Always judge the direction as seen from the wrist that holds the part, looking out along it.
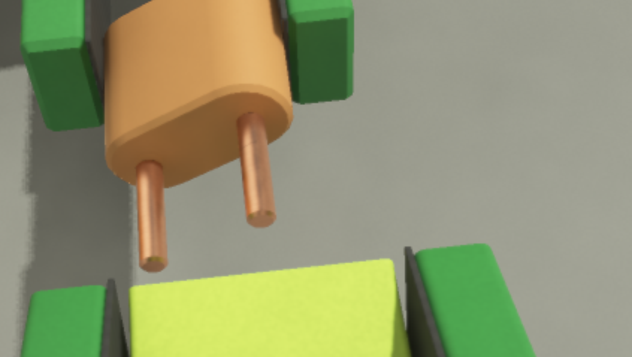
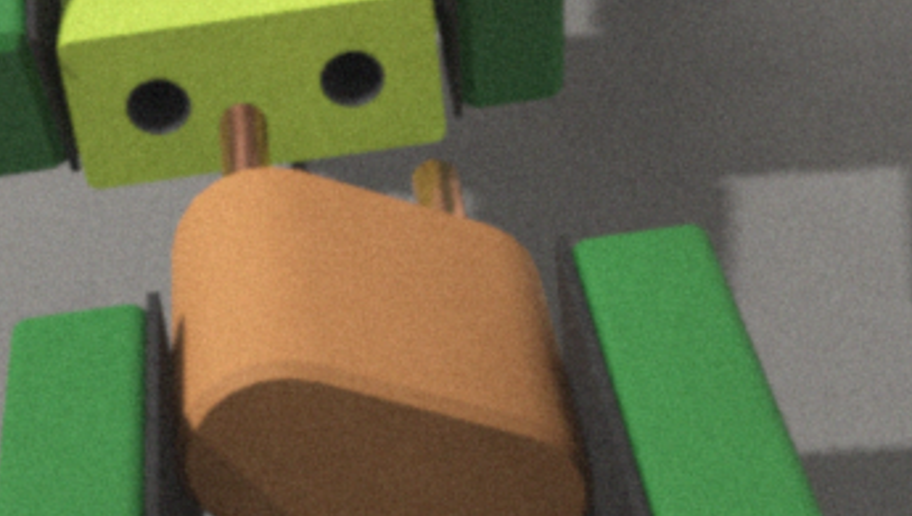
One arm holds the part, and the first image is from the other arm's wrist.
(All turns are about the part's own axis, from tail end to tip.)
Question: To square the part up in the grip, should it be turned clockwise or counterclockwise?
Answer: counterclockwise
